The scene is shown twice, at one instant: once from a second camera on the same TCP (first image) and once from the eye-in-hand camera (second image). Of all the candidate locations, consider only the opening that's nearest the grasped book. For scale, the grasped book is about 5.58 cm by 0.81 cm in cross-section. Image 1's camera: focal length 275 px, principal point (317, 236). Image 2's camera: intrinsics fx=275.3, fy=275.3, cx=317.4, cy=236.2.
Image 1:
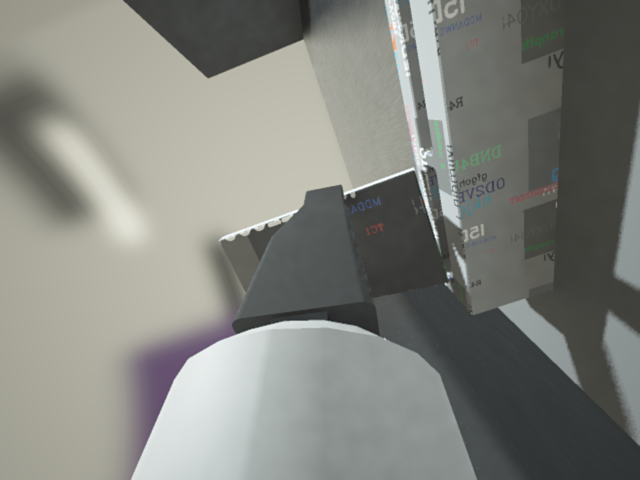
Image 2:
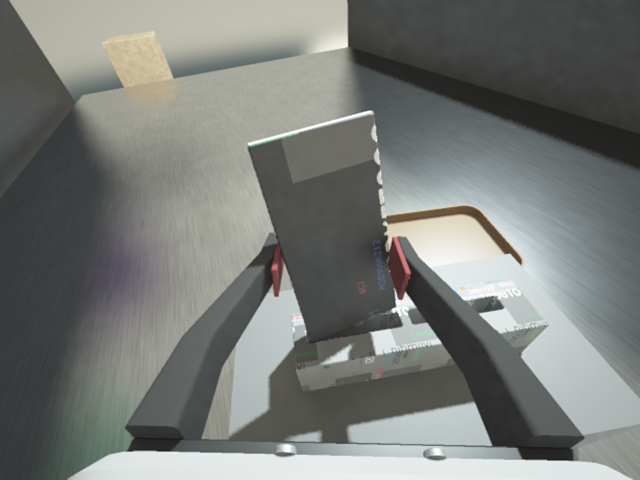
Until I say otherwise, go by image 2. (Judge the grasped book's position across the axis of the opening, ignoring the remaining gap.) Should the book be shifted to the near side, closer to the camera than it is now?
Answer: Yes
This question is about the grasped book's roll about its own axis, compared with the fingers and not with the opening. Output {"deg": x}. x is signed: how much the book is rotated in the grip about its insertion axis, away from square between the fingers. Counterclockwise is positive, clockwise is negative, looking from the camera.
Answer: {"deg": 17.7}
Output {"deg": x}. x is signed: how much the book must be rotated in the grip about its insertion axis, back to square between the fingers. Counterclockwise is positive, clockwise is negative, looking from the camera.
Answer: {"deg": -17.7}
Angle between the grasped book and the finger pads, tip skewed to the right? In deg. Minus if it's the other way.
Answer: 14.2
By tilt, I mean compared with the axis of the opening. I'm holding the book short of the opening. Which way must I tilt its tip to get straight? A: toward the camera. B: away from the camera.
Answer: B
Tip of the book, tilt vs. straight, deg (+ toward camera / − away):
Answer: 15.5°
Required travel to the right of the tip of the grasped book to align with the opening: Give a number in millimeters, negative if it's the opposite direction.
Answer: 1
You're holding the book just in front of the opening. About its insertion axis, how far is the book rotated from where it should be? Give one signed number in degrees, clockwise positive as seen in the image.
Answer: -11.9°
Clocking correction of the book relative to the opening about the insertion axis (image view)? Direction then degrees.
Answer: CW 11.9 deg
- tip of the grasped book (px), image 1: (432, 226)
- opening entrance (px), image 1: (439, 228)
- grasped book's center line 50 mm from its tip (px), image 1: (333, 254)
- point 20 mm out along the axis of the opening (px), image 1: (396, 242)
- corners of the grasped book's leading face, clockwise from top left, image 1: (413, 168), (447, 275), (449, 282), (414, 170)
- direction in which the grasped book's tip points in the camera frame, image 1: [0.88, -0.27, -0.38]
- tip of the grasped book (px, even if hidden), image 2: (352, 320)
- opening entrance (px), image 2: (353, 326)
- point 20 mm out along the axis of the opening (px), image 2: (354, 308)
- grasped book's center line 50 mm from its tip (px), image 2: (337, 249)
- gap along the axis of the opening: 2 mm
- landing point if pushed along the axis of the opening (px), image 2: (352, 322)
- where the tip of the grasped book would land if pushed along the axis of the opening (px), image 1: (436, 225)
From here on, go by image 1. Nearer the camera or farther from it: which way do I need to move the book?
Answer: Nearer the camera.
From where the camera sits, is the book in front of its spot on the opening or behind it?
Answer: behind
